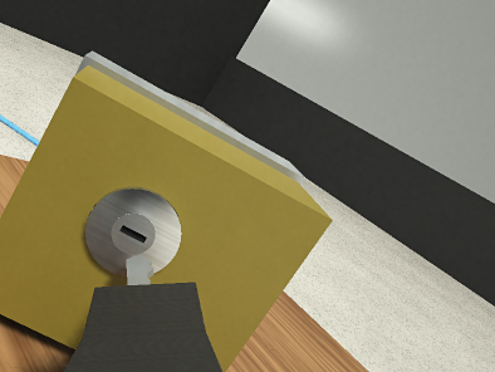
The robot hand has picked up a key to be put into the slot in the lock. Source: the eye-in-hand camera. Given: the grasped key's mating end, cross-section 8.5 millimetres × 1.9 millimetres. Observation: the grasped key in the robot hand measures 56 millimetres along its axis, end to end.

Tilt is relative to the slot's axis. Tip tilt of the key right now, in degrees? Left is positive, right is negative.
+3.5°

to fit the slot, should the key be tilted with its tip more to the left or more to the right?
right

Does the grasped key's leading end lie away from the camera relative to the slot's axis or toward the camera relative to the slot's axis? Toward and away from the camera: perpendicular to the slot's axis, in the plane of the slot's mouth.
Away

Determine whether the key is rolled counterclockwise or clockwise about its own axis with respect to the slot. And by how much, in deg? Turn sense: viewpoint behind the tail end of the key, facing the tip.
Counterclockwise, 32.6°

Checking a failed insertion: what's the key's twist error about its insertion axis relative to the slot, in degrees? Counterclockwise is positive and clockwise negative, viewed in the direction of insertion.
32.6°

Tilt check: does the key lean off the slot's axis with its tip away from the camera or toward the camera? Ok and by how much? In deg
Away, 7.2°

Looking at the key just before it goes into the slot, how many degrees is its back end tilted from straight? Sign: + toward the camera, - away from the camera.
+7.2°
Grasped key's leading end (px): (139, 258)
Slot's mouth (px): (133, 234)
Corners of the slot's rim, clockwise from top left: (122, 224), (147, 237), (143, 243), (119, 231)
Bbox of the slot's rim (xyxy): [119, 224, 147, 243]
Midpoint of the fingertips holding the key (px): (147, 319)
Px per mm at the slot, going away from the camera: 2.8
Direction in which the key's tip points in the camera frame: [-0.06, -0.15, 0.99]
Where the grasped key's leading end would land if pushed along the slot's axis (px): (139, 253)
